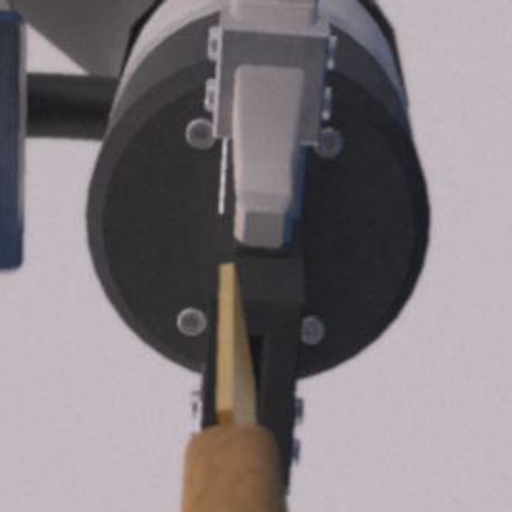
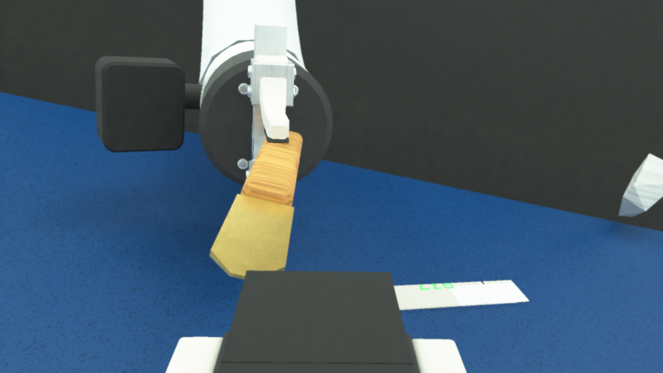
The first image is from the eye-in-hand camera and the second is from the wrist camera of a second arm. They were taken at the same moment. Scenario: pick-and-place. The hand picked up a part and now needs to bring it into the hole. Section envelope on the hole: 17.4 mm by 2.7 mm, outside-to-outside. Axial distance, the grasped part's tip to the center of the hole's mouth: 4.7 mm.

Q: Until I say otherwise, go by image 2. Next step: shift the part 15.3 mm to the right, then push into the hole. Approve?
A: No. Turn the part 13.0° clockwise, as seen from its tail end. Then make that move, and push it straight in.

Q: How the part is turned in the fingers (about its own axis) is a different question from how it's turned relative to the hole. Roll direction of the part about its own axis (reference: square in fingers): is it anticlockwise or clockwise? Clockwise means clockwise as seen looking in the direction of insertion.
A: anticlockwise
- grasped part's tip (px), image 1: (237, 302)
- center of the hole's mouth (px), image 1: (249, 396)
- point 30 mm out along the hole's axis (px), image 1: (245, 504)
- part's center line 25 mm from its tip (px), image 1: (238, 383)
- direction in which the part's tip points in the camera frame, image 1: [-0.03, -0.47, 0.88]
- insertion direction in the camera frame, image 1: [-0.01, -0.46, 0.89]
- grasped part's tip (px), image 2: (242, 277)
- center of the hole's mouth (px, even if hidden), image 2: (318, 300)
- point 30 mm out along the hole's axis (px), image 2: (319, 240)
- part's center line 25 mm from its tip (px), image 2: (256, 233)
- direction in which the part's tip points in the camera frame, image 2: [0.01, 0.28, -0.96]
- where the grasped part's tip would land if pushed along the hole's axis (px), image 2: (239, 288)
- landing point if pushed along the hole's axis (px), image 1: (238, 289)

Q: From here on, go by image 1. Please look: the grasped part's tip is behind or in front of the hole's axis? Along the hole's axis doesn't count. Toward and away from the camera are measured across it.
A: in front
